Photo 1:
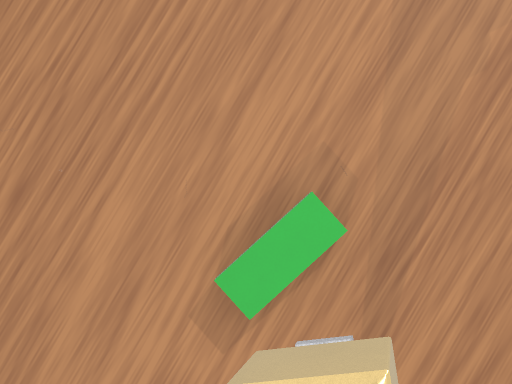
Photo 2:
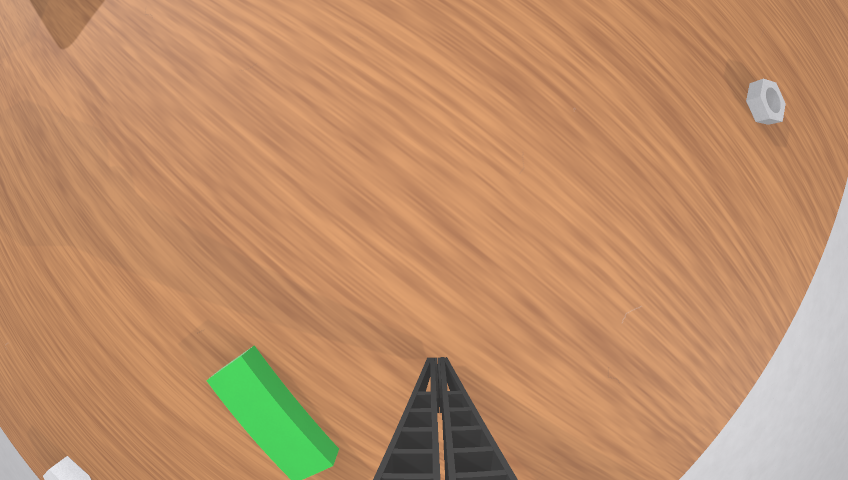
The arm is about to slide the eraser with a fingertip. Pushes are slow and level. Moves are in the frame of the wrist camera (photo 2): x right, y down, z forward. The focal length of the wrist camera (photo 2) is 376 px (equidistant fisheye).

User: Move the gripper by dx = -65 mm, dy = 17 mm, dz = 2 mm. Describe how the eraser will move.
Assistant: It slides, and turns counterclockwise by about 25° (seen from above).

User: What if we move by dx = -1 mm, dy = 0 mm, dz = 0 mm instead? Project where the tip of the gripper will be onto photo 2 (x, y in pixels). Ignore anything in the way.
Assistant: (435, 364)
